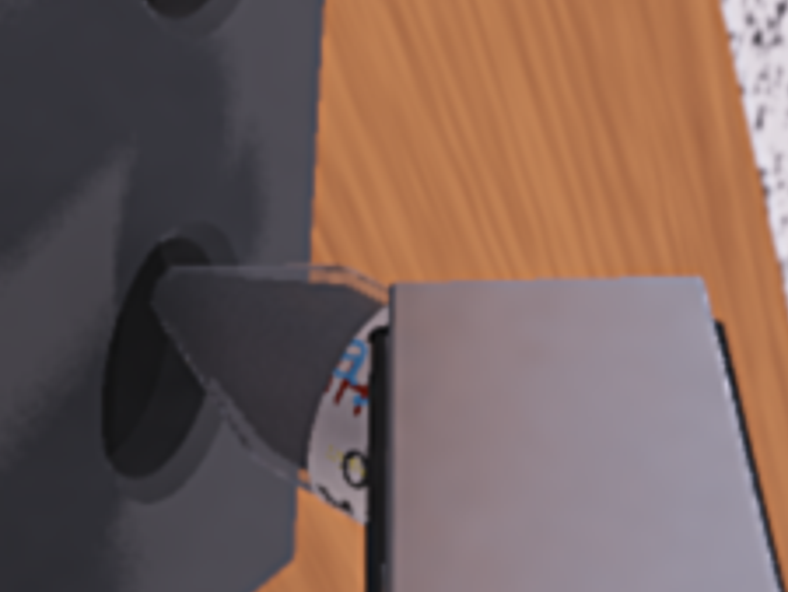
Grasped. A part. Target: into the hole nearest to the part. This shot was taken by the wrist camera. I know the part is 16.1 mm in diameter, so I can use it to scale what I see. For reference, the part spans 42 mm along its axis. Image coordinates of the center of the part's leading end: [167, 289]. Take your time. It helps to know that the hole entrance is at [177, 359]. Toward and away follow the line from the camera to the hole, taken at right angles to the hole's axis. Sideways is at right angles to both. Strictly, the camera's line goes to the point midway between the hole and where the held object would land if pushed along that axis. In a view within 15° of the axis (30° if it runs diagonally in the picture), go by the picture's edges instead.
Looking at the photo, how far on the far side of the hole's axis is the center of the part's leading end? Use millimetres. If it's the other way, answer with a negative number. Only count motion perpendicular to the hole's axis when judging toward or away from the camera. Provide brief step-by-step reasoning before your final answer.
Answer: Tip at [167, 289], hole at [177, 359]
Gap along the axis ≈ 0.6 mm
Pushed straight in, it lands at [161, 288]
Its miss has a component of 31.6 px to the near side
Scale that way ≈ 5.75 px/mm
Offset = 31.6 / 5.75 = 5.5 mm
Final answer: -5.5
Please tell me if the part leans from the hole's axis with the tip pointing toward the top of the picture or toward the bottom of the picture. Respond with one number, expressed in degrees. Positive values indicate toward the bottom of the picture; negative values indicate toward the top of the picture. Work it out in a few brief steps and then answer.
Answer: Tip at [167, 289]
10 mm back along its center line: [260, 339]
If it were straight, that would be at [274, 310]
The difference has a component of 31.2 px toward the bottom of the picture
At about 13.06 px/mm, that's 31.2 / 13.06 = 2.4 mm
Its back end leans asin(2.4 / 10) = 14° that way, so its tip points toward the top of the picture
Final answer: -14
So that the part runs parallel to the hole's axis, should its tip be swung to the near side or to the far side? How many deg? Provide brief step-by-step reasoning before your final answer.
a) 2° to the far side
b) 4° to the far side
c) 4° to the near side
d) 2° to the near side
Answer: If it were straight, the part would be seen about 61° from end-on
It's seen about 57° from end-on
Its back end leans 61 - 57 = 4° to the near side, so its tip points to the far side
Final answer: c
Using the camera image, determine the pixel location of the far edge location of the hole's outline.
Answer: [229, 368]
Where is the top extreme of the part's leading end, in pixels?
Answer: [177, 266]
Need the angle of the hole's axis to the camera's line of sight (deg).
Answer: 62
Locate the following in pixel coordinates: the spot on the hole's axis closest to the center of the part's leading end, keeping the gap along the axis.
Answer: [184, 360]
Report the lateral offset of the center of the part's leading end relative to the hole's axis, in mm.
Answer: 7.7
